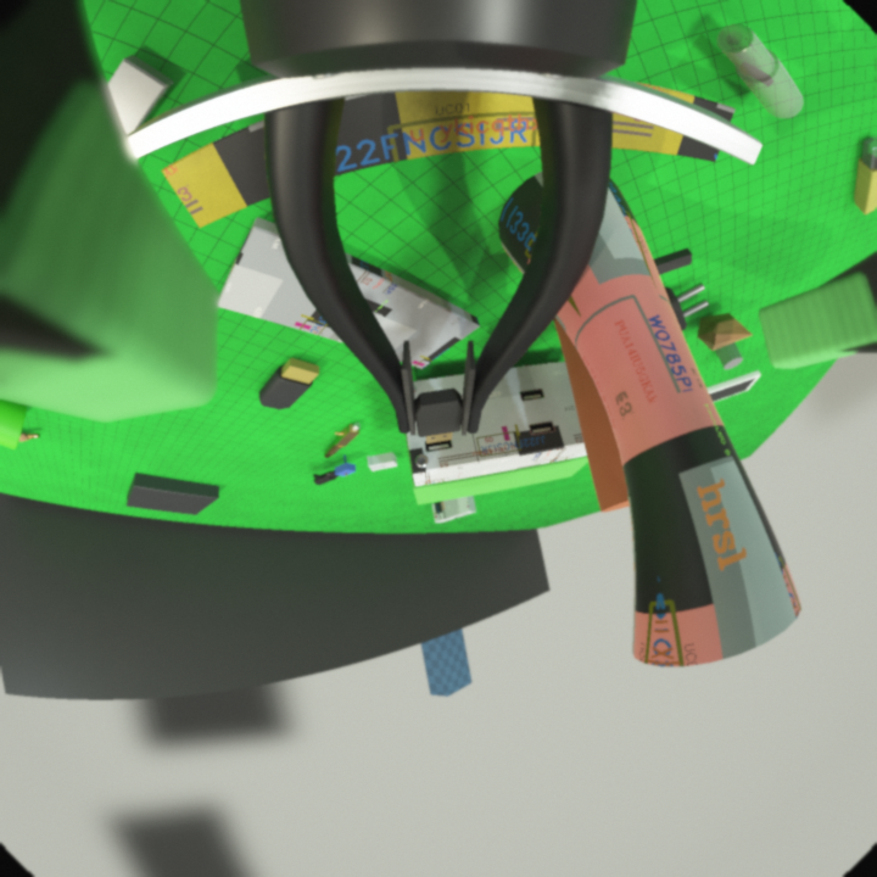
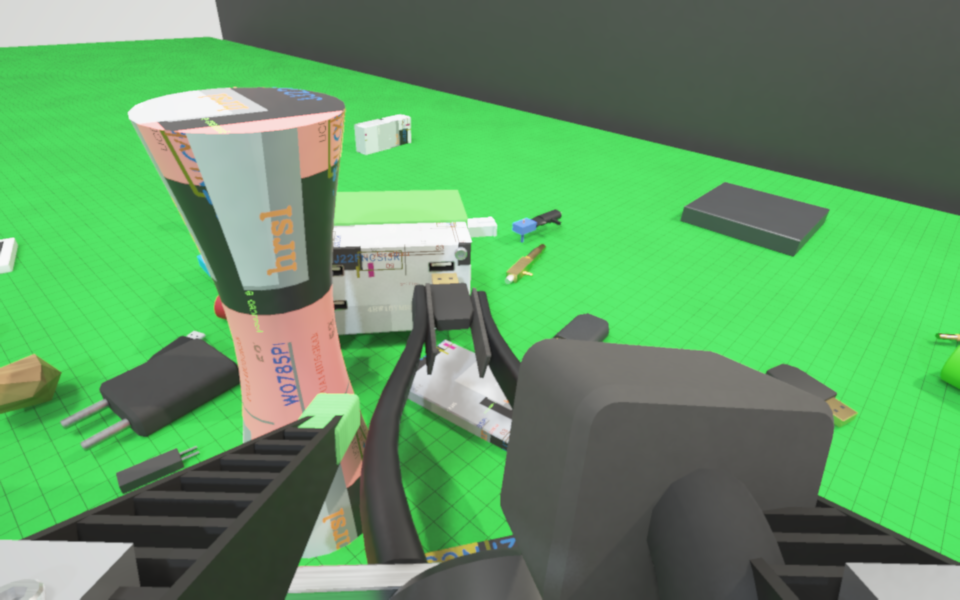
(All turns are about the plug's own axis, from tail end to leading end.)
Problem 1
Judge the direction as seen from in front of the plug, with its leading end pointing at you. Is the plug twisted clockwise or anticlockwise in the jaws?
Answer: clockwise
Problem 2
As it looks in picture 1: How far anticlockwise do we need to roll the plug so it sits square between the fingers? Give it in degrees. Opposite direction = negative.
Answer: -10
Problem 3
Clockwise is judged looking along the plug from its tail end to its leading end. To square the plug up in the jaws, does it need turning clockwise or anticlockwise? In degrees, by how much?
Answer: 10° clockwise
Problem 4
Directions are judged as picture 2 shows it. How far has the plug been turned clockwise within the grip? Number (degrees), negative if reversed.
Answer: -10
